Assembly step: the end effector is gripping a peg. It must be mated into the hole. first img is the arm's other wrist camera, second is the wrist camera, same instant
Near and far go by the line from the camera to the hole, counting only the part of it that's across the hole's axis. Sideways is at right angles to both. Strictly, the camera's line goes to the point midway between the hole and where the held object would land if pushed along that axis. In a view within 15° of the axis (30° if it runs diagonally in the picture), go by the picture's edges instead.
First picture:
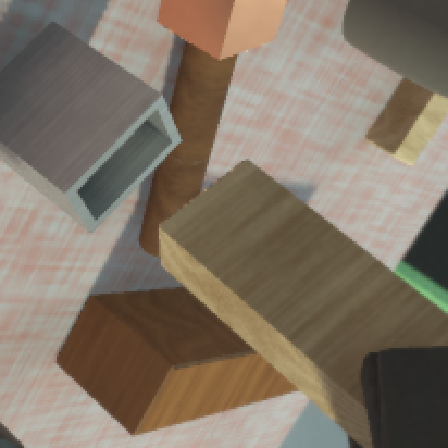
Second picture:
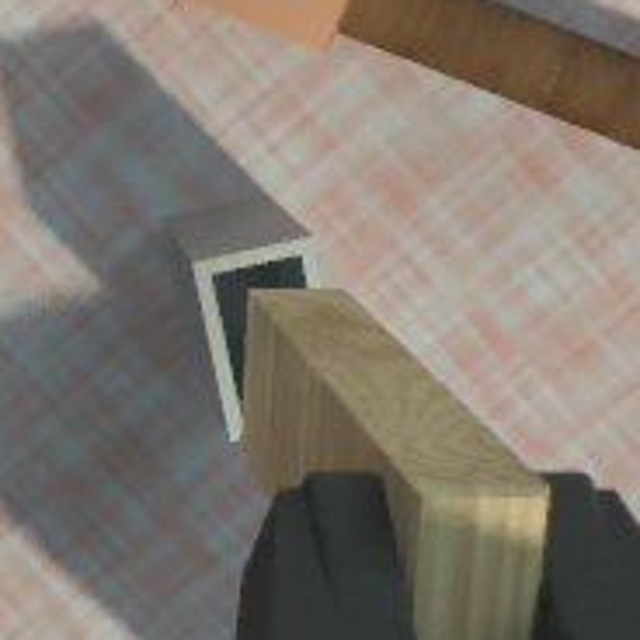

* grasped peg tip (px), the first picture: [201, 210]
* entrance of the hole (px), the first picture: [125, 166]
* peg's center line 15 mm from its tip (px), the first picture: [284, 279]
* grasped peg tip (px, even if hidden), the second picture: [290, 369]
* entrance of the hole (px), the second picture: [271, 340]
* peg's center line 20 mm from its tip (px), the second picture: [352, 449]
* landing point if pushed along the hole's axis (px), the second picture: [261, 331]
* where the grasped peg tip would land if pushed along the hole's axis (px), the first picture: [130, 157]

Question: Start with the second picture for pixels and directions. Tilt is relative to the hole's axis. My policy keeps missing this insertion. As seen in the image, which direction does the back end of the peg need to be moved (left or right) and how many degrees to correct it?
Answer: Left, 3 degrees

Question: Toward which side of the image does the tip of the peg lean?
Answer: Left

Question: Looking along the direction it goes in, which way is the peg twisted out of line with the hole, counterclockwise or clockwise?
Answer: It's twisted 14° clockwise out of line.

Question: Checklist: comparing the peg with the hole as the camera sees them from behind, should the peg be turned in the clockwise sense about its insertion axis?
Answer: No

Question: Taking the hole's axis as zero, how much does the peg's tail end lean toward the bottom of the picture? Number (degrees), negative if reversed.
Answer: 2

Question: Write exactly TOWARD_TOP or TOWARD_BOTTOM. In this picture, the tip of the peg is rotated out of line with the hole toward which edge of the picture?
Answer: TOWARD_TOP

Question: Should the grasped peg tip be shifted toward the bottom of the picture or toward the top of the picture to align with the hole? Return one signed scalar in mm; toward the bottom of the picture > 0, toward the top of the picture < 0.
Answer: 0.9

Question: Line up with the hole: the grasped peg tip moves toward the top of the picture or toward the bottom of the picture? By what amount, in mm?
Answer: 0.9 mm down

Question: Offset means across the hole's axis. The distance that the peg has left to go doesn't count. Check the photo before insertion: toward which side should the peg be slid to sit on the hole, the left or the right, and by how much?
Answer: The right, 1.0 mm

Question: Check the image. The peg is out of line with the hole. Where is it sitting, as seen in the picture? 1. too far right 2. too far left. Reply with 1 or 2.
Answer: 2

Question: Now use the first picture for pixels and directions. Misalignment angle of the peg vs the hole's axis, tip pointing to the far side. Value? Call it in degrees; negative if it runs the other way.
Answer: -1
